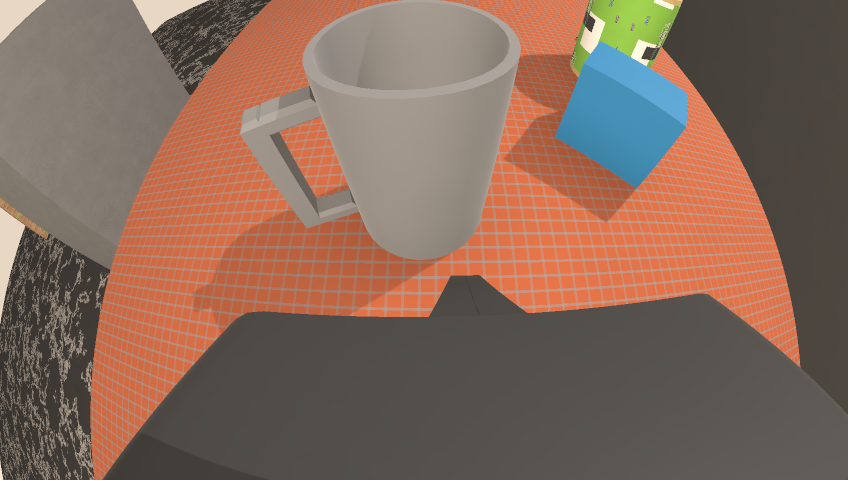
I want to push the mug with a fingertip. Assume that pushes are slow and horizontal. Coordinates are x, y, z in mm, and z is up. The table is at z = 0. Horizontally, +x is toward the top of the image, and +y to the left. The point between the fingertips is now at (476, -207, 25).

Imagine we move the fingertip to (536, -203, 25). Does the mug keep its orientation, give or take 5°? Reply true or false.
false

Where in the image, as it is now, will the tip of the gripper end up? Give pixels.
(449, 165)

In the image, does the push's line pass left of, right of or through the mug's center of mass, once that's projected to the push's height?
Right of it
